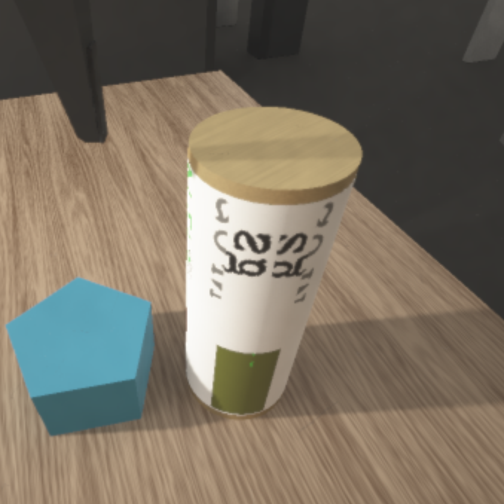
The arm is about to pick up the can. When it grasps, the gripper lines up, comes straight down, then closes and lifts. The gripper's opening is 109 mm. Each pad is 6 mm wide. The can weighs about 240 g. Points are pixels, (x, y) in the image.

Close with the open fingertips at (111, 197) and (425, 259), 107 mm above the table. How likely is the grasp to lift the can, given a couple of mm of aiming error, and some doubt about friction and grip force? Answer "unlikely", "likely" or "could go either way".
likely
